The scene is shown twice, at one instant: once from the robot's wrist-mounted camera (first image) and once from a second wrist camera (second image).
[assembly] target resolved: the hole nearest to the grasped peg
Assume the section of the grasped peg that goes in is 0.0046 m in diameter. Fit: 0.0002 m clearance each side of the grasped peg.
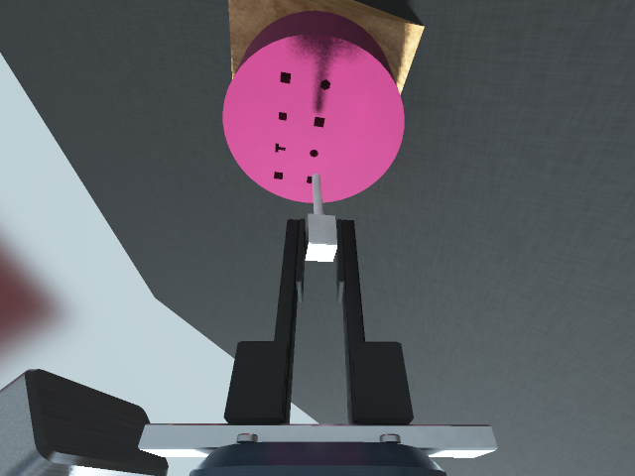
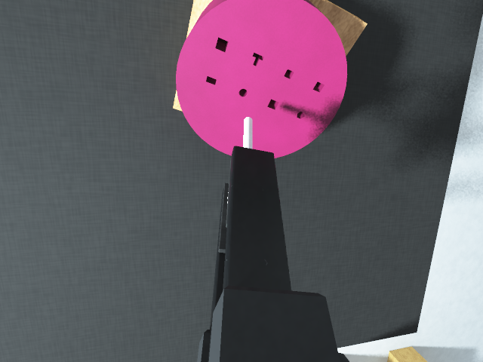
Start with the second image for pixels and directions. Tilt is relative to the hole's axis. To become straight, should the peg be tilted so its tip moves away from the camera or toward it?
It should be tilted so its tip moves away from the camera.

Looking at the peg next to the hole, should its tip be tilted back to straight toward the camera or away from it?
Its tip should be tilted back away from the camera.

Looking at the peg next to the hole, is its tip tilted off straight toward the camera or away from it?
Its tip is tilted off toward the camera.

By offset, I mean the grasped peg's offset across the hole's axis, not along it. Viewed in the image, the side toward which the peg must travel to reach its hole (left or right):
Left

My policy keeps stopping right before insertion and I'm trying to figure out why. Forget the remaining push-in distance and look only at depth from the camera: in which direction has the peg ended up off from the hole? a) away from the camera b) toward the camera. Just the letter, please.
a
